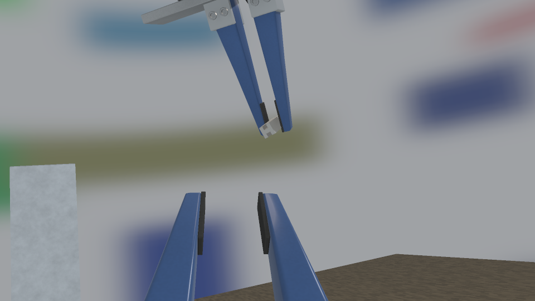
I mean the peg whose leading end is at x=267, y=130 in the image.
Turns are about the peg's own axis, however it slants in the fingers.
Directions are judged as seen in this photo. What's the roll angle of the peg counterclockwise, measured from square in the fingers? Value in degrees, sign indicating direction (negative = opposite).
16
